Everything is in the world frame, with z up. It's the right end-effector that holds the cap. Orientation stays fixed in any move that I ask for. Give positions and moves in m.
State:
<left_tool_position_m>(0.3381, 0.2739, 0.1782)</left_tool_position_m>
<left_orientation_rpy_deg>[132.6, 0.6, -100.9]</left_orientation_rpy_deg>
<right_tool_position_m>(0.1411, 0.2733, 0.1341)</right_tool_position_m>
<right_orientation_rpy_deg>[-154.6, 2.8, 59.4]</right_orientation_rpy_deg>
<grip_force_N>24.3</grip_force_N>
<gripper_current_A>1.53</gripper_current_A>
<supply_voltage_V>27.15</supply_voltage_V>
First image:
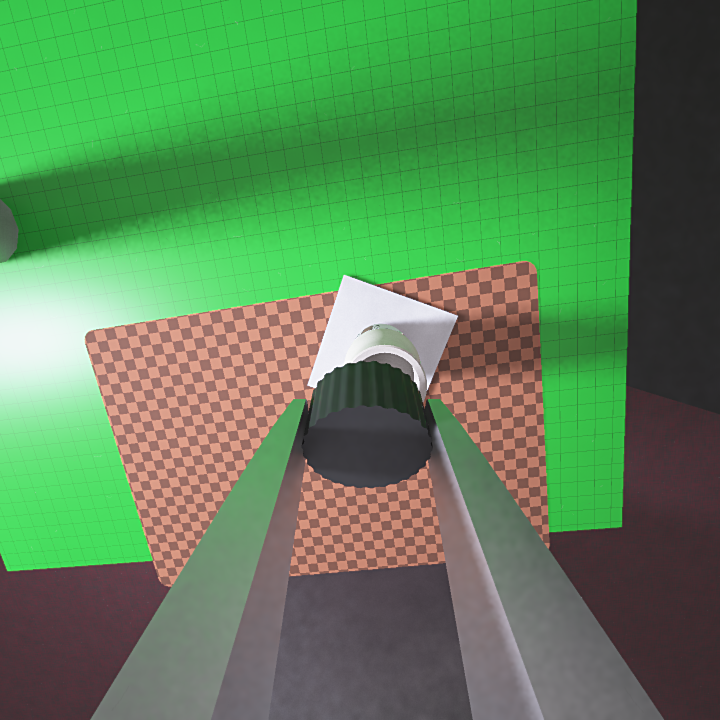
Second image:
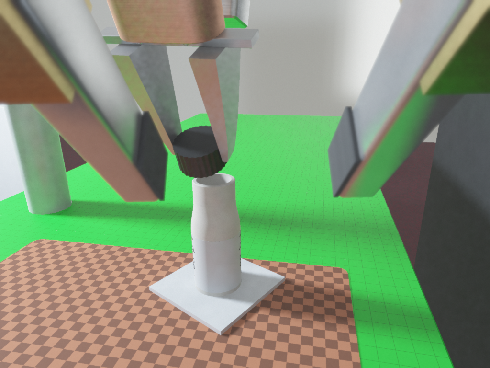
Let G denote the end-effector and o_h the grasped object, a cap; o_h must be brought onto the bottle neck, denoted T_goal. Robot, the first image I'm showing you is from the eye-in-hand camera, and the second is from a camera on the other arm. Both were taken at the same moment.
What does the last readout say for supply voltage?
27.15 V

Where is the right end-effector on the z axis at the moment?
0.1341
